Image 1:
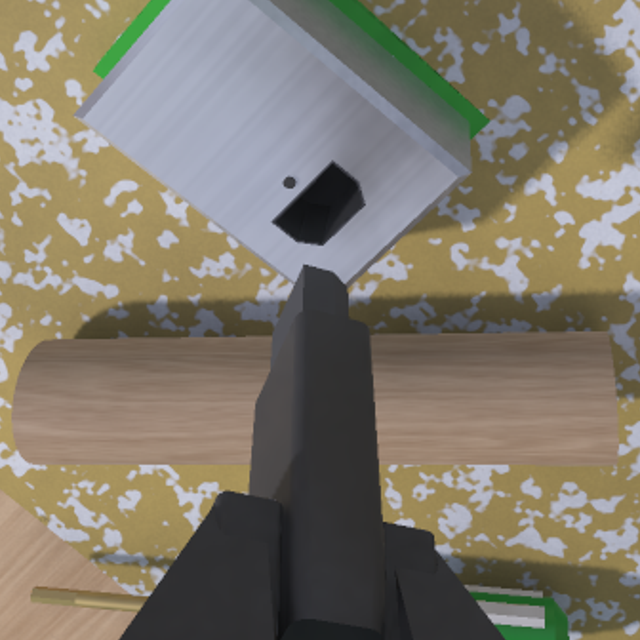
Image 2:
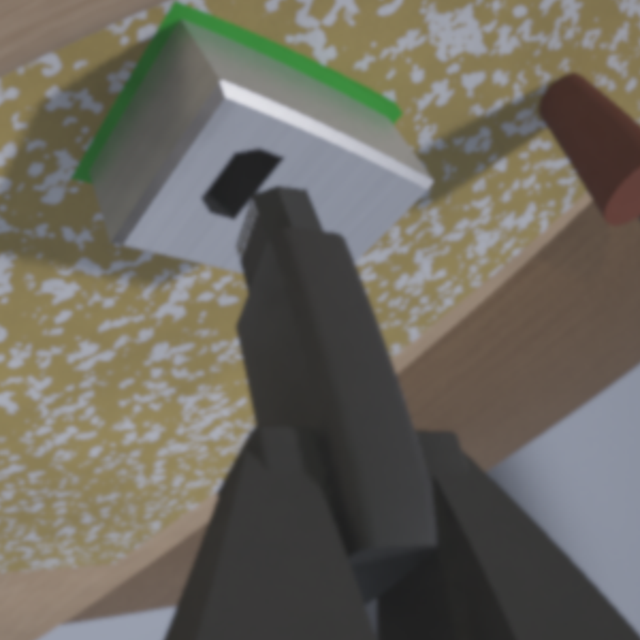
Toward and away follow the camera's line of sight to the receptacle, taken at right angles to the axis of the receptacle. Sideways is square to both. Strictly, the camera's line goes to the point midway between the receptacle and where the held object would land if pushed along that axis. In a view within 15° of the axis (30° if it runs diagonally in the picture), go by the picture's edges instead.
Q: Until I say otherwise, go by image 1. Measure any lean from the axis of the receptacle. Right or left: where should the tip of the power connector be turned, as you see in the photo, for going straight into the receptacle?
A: right
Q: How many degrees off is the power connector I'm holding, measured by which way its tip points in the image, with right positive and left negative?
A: -8°
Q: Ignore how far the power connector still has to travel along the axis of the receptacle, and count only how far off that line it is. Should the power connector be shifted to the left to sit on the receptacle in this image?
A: Yes
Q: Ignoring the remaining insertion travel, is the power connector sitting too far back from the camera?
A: Yes.
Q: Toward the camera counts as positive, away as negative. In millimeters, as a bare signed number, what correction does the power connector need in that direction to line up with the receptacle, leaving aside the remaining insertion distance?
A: 6.7
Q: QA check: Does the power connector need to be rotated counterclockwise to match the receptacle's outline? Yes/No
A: No
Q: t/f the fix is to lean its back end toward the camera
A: true
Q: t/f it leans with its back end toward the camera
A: false
